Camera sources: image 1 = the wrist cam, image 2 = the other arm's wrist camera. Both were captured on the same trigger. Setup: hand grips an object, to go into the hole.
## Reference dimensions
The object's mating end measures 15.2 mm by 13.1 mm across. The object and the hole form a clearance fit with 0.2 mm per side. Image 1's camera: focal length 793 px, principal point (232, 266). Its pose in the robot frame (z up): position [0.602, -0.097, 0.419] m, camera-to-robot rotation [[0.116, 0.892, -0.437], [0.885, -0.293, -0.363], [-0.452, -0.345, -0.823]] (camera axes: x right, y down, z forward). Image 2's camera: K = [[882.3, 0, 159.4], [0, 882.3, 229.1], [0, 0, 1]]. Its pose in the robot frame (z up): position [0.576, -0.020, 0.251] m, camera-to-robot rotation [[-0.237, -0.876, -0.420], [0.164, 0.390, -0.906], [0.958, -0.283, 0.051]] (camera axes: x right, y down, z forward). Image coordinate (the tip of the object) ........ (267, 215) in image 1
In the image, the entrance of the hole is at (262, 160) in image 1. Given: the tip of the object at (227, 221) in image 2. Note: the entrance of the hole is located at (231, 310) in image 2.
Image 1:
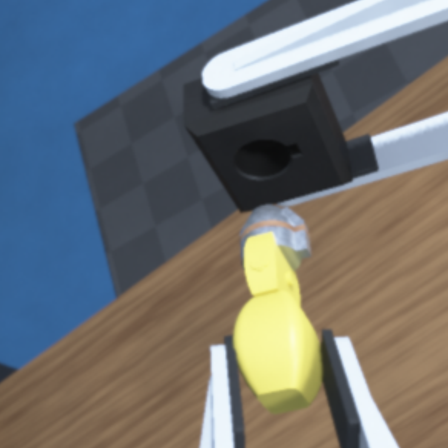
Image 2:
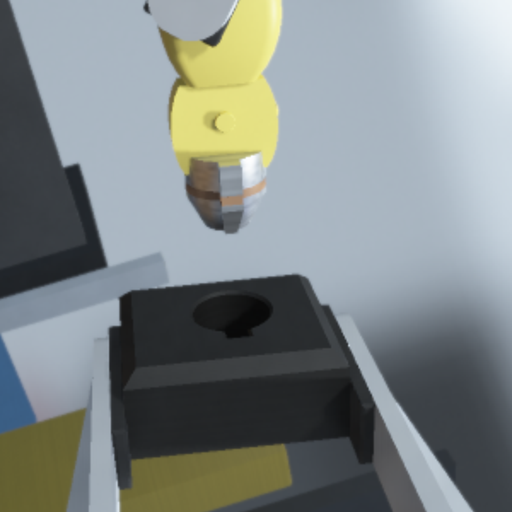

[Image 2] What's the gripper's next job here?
It's lined up and straight, so push it straight in.
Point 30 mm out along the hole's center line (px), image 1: (271, 262)
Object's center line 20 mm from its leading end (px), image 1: (273, 288)
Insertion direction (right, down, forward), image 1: [-0.04, -0.83, 0.56]
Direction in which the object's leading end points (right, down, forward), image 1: [-0.04, -0.82, 0.56]
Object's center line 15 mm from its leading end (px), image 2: (222, 135)
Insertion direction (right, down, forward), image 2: [0.08, 0.91, 0.41]
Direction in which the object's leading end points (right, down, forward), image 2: [0.08, 0.91, 0.41]
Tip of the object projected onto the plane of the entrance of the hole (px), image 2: (232, 309)
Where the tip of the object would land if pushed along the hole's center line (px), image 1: (262, 159)
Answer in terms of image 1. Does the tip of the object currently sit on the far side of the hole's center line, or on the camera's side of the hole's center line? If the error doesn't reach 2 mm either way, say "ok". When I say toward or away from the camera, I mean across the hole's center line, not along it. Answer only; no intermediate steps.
ok
